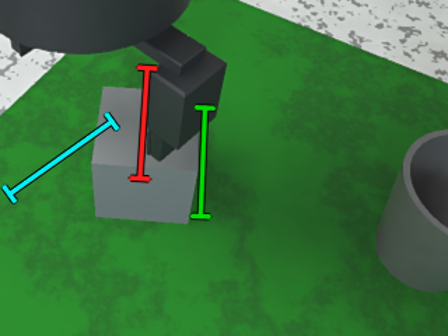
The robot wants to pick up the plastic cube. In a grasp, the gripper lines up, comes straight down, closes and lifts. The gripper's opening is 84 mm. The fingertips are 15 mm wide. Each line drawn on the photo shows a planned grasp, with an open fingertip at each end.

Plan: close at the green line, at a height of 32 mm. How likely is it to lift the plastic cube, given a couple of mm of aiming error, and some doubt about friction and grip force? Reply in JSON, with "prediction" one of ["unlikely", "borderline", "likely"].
{"prediction": "likely"}
